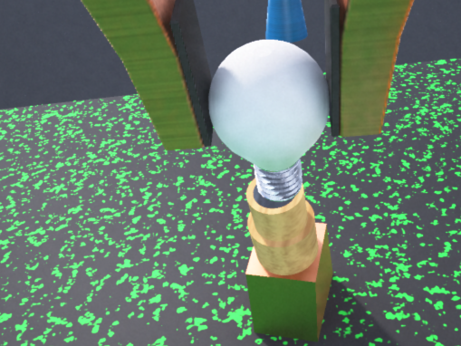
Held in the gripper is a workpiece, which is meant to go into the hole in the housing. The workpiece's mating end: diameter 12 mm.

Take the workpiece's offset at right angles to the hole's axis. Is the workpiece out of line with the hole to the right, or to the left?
right
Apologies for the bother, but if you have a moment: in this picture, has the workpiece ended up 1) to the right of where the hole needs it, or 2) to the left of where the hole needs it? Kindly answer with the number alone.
1
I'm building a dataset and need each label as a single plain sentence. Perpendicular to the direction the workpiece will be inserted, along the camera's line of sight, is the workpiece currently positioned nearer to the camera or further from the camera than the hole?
It is positioned nearer to the camera.
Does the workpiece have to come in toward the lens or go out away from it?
out
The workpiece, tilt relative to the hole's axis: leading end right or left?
Left
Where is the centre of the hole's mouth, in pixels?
[274, 191]
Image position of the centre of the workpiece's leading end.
[280, 185]
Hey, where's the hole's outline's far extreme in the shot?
[271, 175]
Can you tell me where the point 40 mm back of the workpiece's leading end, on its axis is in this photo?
[262, 54]
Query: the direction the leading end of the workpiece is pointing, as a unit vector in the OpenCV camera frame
[0.11, 0.64, 0.76]
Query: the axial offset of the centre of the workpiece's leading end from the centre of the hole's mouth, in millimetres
7 mm
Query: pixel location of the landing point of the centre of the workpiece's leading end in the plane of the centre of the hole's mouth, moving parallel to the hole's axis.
[283, 201]
